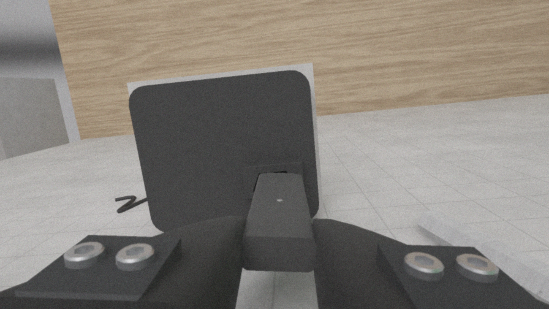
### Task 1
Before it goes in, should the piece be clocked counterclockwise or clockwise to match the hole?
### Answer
counterclockwise
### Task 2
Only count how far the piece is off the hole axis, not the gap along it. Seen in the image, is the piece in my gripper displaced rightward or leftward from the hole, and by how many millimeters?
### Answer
Rightward, 3 mm
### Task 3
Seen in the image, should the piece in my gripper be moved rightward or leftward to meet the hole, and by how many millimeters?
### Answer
Leftward, 3 mm
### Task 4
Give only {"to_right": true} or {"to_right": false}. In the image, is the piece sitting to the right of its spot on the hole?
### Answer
{"to_right": true}
